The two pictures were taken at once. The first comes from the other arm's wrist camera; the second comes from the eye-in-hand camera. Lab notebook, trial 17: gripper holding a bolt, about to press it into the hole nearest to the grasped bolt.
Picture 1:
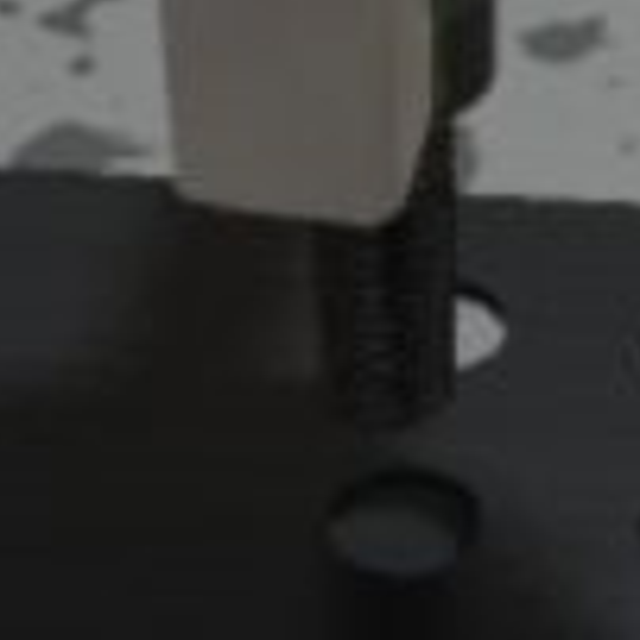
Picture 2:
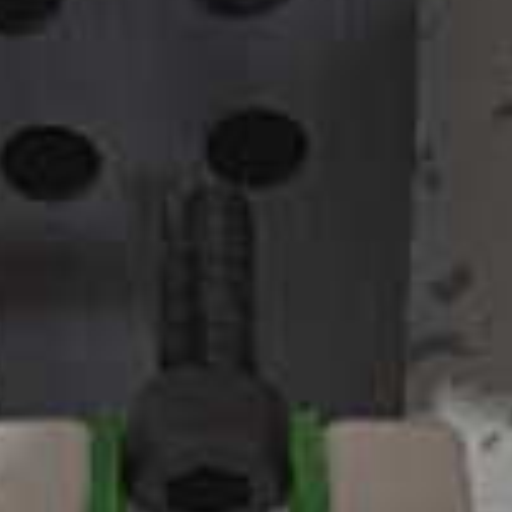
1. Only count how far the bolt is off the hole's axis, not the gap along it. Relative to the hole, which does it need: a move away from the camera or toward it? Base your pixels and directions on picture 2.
toward

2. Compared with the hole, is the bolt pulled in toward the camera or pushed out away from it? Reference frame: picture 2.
Pushed out

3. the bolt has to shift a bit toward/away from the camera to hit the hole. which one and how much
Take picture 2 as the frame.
toward, 1.9 mm

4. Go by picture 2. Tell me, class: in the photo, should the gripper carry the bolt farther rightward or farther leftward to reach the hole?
It should carry it farther rightward.
